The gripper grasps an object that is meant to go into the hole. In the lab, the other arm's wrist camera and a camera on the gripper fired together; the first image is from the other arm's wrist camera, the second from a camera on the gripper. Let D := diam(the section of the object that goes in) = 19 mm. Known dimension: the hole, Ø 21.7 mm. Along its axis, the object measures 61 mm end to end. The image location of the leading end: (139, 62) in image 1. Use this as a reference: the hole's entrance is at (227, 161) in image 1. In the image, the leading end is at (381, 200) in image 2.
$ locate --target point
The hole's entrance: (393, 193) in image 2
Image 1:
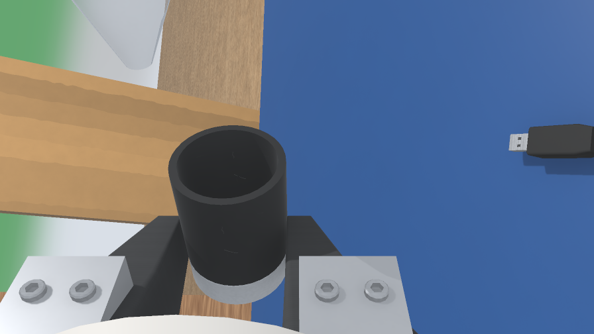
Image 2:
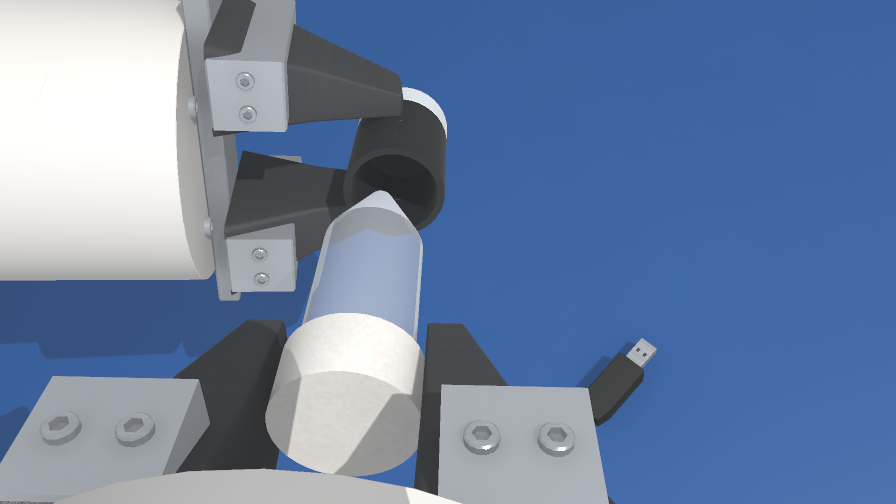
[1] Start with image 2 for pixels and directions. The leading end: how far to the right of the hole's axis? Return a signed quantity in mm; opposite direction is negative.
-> -2.6
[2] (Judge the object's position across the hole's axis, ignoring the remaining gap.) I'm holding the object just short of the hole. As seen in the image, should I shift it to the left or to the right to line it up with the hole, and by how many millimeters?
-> To the right, 2.6 mm
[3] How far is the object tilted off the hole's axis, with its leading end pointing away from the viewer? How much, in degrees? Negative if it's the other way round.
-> -1
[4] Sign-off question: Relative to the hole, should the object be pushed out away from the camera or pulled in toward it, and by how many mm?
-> Out away from the camera, 13.1 mm
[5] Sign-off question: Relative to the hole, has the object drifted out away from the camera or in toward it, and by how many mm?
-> In toward the camera, 13.1 mm
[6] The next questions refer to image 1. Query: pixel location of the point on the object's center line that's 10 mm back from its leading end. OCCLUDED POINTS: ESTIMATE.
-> (127, 9)
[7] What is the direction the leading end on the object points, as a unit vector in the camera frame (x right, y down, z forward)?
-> [-0.02, 0.73, 0.68]
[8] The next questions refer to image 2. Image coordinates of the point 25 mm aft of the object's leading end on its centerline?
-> (369, 273)
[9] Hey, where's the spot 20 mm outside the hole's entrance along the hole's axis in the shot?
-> (387, 238)
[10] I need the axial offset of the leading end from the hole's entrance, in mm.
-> 25.1
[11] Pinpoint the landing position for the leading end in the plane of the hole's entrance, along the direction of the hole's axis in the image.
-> (390, 144)
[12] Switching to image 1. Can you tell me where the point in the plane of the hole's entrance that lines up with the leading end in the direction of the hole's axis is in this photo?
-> (164, 165)
